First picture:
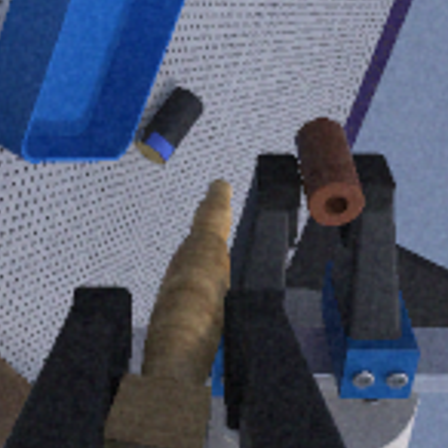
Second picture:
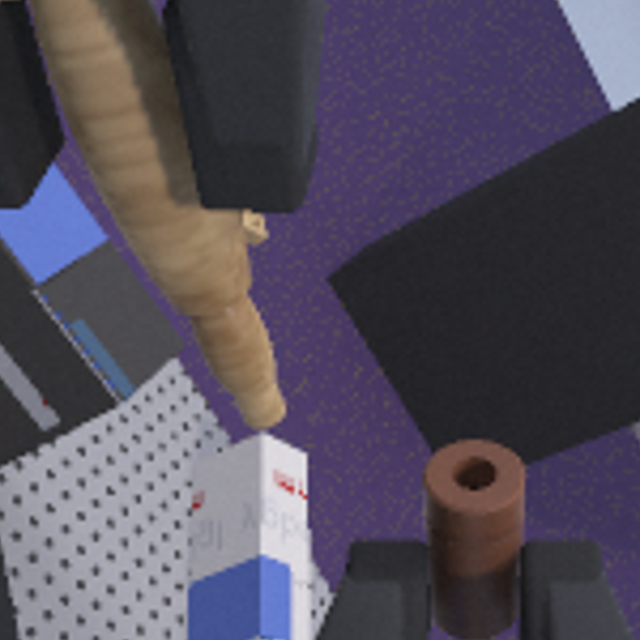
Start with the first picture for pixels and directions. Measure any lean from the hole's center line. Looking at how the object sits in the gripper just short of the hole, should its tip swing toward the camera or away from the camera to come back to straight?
Its tip should swing 3° toward the camera.
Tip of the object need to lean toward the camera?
Yes
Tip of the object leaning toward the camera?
No
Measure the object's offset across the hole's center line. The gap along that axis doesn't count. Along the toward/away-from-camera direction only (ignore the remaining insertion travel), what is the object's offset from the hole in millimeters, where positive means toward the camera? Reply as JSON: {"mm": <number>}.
{"mm": 11}
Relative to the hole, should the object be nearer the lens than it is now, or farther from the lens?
Farther
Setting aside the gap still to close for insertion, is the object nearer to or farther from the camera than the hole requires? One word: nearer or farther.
nearer
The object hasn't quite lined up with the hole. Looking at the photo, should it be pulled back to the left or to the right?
It should be pulled back to the right.
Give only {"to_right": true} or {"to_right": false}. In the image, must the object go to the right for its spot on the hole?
{"to_right": true}
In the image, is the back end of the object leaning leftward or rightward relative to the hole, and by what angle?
Leftward, 10°
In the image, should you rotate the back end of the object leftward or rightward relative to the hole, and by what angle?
Rightward, 10°
